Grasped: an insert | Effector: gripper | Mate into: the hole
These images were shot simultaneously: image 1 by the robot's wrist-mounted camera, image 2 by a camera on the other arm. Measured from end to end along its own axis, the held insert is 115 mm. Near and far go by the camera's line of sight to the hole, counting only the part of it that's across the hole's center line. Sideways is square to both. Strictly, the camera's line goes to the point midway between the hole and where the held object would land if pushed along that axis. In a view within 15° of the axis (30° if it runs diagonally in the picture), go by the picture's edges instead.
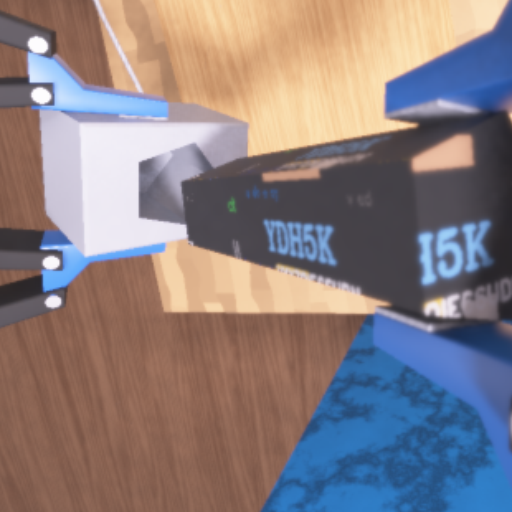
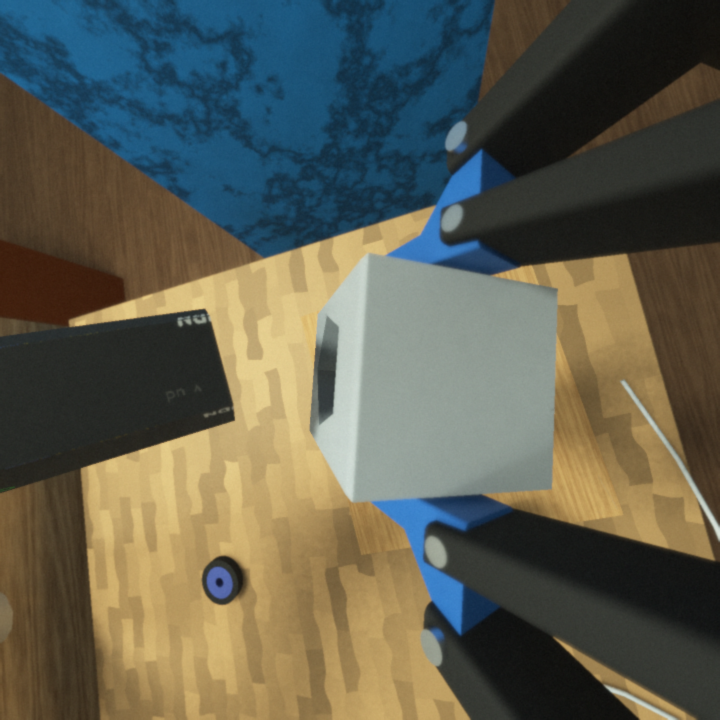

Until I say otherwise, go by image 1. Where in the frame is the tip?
(227, 207)
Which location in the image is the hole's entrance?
(179, 186)
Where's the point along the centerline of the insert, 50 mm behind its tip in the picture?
(293, 211)
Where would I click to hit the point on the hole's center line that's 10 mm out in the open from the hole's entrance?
(192, 194)
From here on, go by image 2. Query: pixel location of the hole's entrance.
(326, 369)
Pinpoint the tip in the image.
(220, 363)
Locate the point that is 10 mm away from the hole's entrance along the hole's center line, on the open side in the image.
(289, 367)
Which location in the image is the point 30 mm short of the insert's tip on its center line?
(71, 396)
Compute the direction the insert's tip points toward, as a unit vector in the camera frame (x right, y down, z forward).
[0.86, -0.23, 0.45]
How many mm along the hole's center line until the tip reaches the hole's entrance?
27 mm
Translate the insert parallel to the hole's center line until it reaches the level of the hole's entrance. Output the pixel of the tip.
(323, 370)
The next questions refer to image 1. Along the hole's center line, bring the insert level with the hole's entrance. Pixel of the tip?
(189, 184)
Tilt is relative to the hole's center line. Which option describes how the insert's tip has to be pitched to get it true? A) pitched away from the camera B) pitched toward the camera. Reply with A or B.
B
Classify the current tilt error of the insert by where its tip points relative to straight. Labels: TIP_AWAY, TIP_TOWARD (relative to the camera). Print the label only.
TIP_AWAY
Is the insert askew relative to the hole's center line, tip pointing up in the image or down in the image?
Down
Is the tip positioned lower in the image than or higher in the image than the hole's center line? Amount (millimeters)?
Higher, 2 mm
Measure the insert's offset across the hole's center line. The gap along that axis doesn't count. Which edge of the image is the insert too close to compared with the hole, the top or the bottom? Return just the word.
top
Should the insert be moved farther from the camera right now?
No
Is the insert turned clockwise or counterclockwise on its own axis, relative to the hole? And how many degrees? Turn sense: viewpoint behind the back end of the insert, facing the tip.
Counterclockwise, 1 deg
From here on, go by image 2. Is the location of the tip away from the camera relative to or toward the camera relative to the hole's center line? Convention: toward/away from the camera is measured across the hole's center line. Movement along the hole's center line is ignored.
Away
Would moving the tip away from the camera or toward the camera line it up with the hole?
Toward
